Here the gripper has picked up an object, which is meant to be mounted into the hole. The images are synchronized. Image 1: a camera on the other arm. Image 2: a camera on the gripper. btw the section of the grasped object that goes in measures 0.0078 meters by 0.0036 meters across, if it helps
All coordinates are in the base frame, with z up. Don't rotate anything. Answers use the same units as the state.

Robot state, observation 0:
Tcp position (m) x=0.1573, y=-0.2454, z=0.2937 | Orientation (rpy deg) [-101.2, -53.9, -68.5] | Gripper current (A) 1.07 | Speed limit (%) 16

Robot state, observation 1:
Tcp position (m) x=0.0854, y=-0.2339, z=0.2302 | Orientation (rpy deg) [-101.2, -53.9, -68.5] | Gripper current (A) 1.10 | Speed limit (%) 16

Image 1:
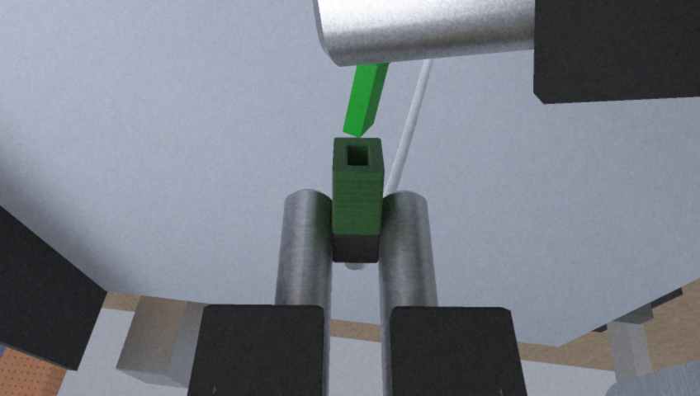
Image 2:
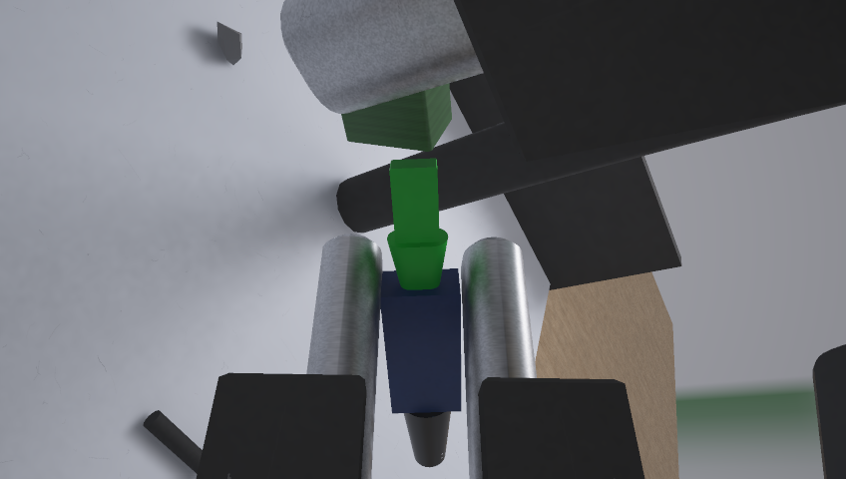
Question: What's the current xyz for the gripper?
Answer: x=0.0854, y=-0.2339, z=0.2302
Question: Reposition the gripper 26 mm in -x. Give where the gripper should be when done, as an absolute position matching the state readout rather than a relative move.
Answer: x=0.0594, y=-0.2339, z=0.2302
